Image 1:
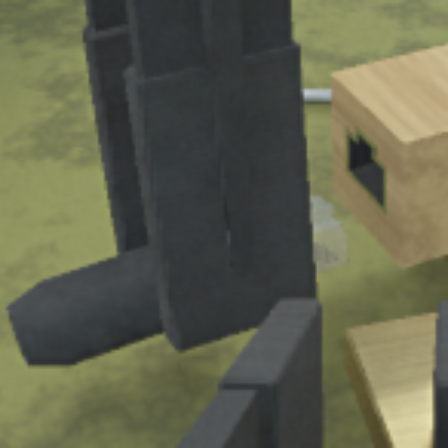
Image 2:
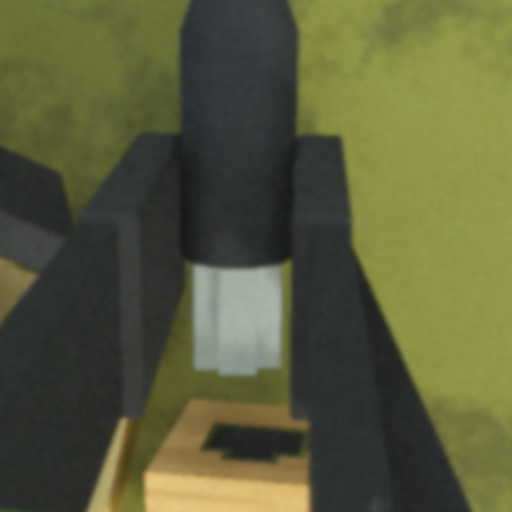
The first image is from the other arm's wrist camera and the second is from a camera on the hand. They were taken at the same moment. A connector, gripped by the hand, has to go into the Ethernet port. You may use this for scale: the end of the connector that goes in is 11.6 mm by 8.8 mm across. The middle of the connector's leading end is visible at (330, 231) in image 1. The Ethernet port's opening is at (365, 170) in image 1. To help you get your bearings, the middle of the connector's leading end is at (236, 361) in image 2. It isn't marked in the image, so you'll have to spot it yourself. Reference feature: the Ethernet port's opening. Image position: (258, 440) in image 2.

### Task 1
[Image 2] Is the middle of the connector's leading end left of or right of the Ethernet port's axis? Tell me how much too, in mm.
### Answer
3.0 mm left

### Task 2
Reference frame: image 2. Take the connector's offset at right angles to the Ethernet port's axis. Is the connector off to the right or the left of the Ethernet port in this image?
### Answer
The left

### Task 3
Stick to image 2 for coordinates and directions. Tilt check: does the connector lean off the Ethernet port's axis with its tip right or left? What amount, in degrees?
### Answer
0°

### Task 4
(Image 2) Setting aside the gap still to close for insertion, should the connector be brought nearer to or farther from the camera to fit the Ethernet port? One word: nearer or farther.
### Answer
nearer

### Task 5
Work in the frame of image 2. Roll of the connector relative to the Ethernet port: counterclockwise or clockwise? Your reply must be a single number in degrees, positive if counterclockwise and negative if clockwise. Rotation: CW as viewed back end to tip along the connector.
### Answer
13

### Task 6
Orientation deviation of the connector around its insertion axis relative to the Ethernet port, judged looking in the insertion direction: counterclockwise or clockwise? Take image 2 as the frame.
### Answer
counterclockwise
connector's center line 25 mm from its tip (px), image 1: (182, 279)
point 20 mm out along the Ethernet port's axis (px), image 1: (250, 205)
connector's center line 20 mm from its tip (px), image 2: (238, 220)
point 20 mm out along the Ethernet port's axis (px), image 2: (259, 298)
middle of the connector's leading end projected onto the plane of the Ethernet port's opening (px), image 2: (236, 418)
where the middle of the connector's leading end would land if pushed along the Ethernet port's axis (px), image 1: (378, 215)
